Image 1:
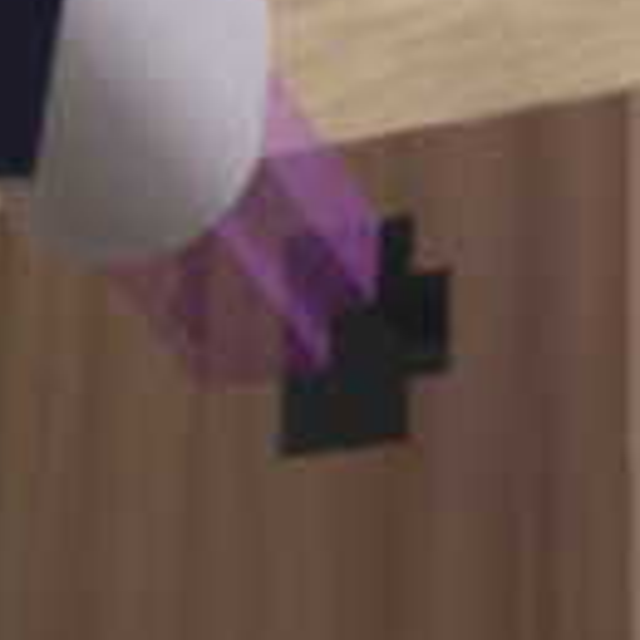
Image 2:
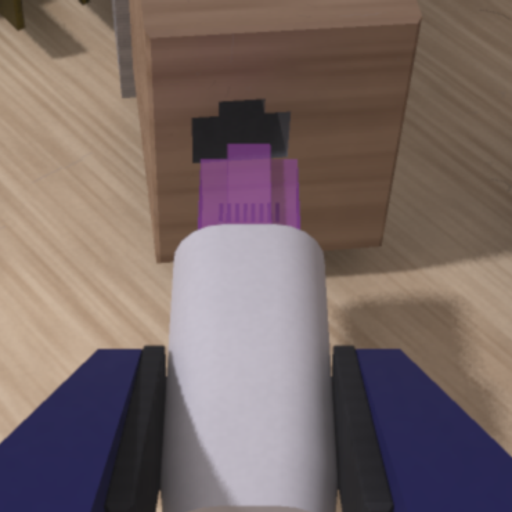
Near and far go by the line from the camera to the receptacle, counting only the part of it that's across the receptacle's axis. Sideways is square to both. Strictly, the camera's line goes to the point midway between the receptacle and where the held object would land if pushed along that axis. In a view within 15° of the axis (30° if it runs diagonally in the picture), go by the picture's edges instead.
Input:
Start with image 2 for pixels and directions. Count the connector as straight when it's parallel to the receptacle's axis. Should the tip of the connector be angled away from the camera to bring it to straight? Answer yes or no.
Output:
no
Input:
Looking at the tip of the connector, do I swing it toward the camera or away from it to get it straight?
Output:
Toward
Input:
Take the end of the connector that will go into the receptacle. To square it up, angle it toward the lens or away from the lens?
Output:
Toward the lens
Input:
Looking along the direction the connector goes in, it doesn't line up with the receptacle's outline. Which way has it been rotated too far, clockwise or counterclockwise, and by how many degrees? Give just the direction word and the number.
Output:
counterclockwise 1.8
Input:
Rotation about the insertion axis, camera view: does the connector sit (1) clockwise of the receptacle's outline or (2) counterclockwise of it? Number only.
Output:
2
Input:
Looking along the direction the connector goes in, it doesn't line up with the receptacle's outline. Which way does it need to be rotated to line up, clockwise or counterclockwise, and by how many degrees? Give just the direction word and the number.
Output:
clockwise 1.8
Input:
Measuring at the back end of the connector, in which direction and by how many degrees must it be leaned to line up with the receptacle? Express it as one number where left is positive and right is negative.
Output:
-7.0°
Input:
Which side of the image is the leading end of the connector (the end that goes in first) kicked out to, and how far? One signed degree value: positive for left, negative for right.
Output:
-7.0°
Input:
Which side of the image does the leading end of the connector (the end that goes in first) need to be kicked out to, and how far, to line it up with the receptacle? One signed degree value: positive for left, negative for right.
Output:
7.0°
